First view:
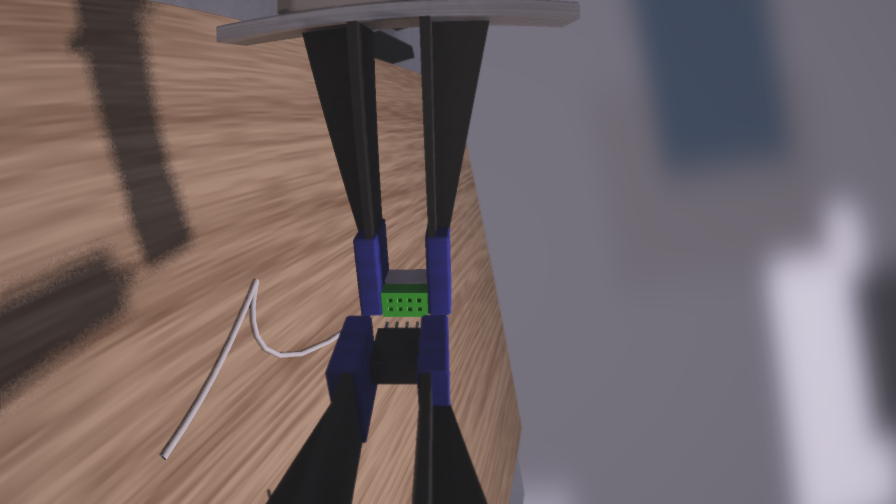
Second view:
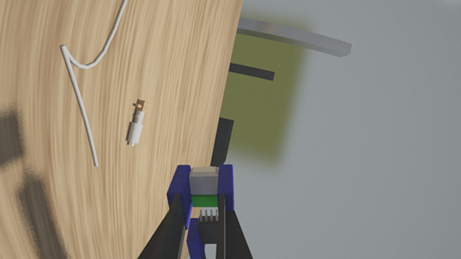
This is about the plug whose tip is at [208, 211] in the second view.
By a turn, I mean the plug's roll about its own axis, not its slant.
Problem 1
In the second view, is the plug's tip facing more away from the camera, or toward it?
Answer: Toward
